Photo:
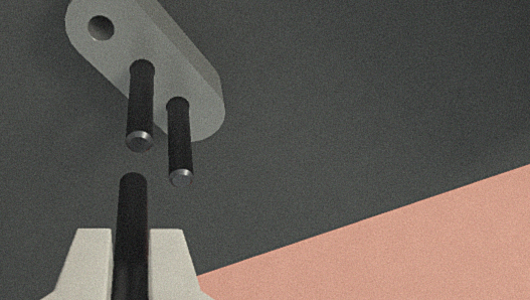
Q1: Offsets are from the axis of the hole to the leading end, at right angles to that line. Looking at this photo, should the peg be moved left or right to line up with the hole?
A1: It should be moved left.
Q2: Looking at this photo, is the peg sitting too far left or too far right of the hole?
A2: It's sitting too far right.
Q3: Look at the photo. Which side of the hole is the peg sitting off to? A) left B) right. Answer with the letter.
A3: B
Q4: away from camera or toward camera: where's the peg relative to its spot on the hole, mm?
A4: away from camera, 15.0 mm
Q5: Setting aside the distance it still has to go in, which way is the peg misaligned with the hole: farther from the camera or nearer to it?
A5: Farther
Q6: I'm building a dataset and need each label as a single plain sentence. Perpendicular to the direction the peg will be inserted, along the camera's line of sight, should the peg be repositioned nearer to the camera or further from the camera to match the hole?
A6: It should be repositioned nearer to the camera.
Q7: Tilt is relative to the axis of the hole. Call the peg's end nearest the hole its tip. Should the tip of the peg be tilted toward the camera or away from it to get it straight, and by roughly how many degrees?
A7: Toward the camera, 11°
